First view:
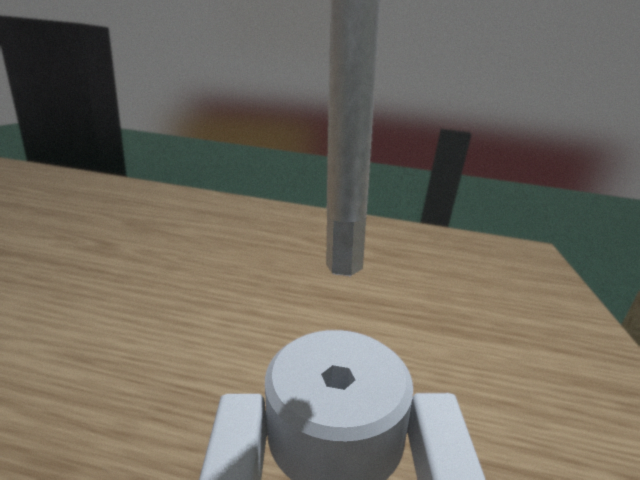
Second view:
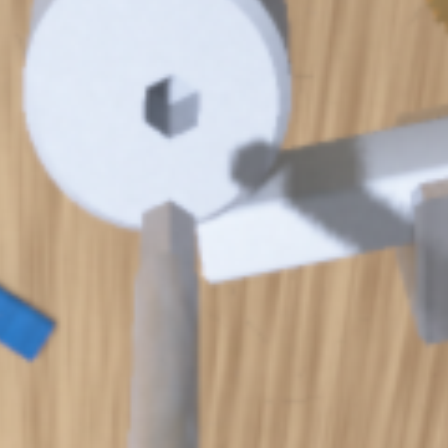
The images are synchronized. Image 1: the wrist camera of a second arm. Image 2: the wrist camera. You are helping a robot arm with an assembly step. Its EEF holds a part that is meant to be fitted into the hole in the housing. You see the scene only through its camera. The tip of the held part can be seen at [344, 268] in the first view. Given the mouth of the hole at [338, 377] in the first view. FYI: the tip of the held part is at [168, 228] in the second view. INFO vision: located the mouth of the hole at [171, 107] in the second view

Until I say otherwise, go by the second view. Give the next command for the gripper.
It's lined up and straight, so slide it straight in.
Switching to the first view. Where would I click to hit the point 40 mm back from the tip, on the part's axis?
[355, 1]
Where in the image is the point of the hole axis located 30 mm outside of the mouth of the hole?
[345, 240]
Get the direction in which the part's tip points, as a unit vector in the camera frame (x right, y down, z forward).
[-0.01, 0.91, 0.41]
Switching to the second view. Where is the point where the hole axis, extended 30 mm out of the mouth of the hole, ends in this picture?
[167, 258]
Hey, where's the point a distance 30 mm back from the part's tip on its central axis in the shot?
[164, 406]
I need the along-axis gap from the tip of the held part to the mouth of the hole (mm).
25 mm
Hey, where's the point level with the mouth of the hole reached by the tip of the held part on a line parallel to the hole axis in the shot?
[171, 106]
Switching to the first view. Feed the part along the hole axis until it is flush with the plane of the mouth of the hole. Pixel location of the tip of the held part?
[338, 377]
